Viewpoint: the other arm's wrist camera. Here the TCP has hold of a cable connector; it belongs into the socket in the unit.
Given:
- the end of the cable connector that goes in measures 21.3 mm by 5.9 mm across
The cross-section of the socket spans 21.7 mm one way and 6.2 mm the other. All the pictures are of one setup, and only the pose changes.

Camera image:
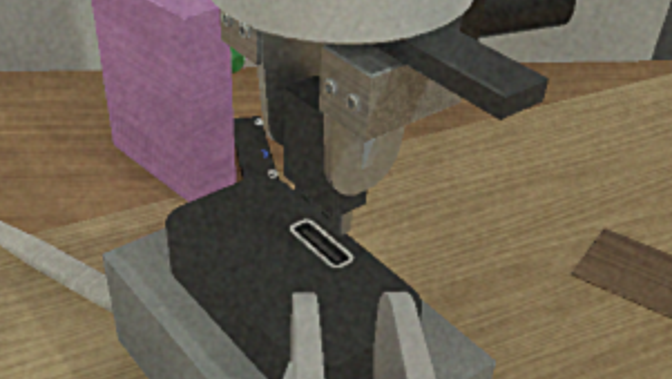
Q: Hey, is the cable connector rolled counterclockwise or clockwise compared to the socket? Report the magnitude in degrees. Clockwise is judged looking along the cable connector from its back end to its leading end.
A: 0°
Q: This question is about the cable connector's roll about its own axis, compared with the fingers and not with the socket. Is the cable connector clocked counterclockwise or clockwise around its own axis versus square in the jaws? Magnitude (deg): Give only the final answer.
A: 0°
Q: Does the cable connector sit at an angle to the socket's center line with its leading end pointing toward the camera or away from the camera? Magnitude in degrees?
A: 0°
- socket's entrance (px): [321, 243]
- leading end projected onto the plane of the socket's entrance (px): [321, 243]

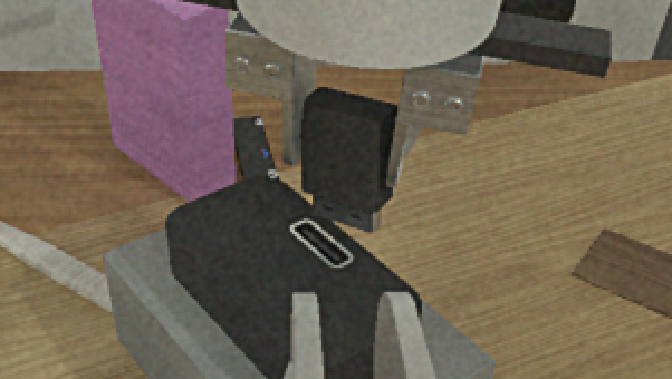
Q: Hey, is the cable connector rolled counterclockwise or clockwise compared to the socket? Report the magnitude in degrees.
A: 21° counterclockwise
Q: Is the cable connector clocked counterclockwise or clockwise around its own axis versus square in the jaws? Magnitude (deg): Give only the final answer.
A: 18° clockwise
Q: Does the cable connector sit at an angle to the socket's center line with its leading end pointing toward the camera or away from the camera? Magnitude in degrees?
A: 4° toward
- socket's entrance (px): [321, 243]
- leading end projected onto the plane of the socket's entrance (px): [345, 235]

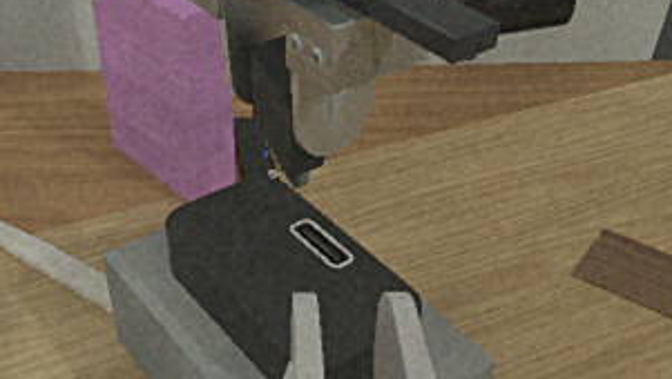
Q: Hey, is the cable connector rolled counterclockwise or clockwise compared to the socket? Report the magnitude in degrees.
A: 9° clockwise
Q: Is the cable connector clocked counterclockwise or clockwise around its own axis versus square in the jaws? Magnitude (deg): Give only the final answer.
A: 10° clockwise
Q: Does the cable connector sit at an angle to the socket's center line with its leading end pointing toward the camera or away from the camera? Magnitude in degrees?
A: 18° away
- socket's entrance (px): [321, 243]
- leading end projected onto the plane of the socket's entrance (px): [286, 209]

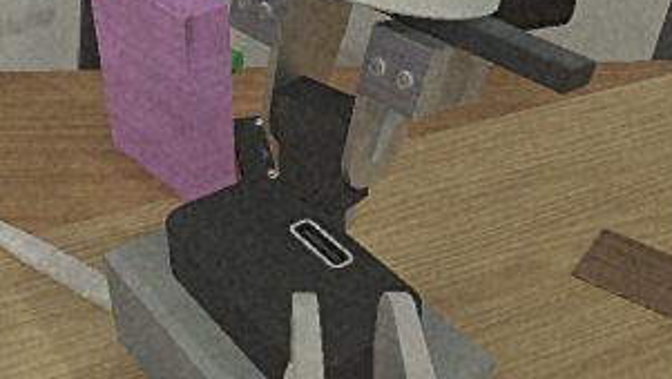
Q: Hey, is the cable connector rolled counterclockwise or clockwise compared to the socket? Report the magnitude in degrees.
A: 11° counterclockwise
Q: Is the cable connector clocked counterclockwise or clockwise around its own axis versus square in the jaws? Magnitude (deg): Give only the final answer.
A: 0°
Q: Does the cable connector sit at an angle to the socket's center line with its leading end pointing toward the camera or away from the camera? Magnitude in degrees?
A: 1° toward
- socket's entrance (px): [321, 243]
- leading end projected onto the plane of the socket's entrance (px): [321, 242]

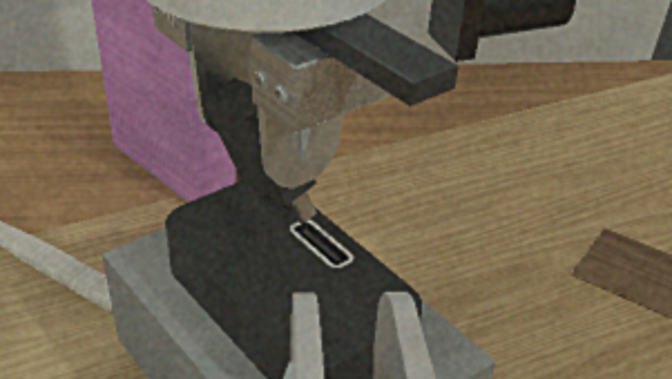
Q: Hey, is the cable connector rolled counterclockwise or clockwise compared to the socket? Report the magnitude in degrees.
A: 0°
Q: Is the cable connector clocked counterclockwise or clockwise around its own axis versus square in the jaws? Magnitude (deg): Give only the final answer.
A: 2° counterclockwise
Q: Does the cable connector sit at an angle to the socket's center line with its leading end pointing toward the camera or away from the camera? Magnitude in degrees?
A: 2° toward
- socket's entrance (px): [321, 243]
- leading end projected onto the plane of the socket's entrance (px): [289, 239]

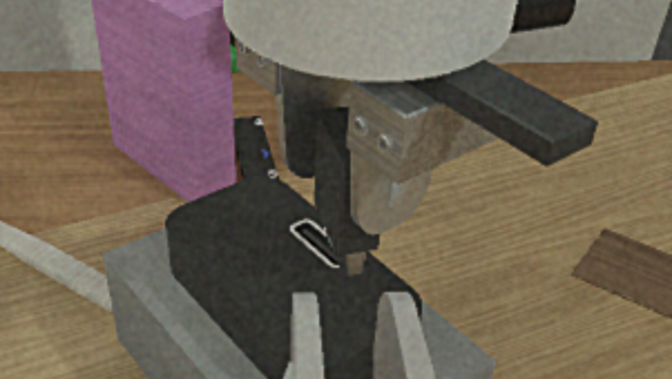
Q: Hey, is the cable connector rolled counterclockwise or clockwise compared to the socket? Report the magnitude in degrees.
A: 23° clockwise
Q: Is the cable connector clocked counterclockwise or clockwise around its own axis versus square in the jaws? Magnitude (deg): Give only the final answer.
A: 23° clockwise
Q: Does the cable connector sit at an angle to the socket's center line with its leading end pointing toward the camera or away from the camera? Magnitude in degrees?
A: 0°
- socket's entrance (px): [321, 243]
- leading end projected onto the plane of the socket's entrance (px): [340, 279]

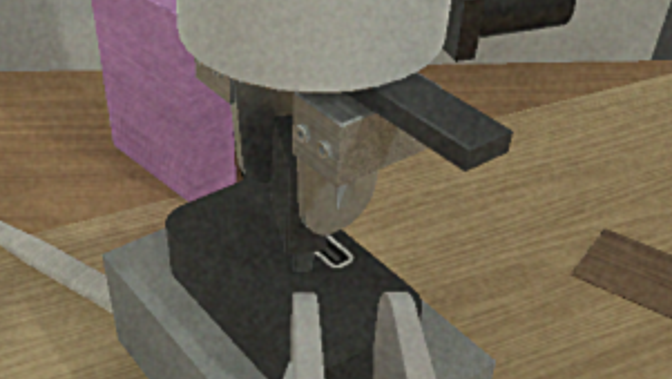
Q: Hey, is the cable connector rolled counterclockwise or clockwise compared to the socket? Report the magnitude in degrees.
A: 25° clockwise
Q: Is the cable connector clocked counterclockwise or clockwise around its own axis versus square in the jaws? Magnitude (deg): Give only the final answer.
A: 25° clockwise
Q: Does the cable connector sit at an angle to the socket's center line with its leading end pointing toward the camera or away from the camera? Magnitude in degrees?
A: 2° away
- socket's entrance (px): [321, 243]
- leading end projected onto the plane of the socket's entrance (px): [295, 253]

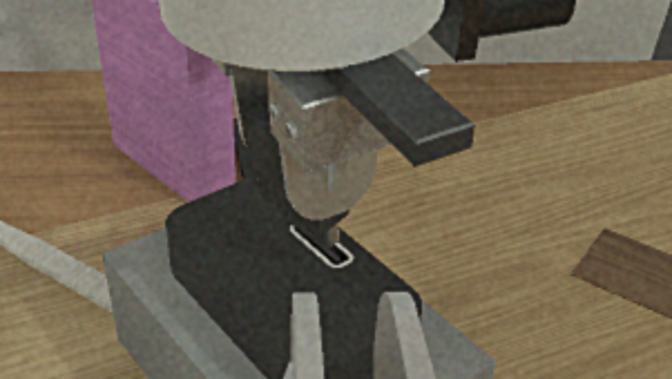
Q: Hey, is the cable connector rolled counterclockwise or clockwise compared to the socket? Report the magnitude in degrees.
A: 6° counterclockwise
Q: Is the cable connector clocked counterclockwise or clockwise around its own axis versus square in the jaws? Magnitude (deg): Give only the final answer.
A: 17° counterclockwise
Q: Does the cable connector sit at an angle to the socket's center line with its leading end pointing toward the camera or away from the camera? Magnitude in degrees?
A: 8° away
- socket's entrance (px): [321, 243]
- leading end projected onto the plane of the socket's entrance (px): [307, 258]
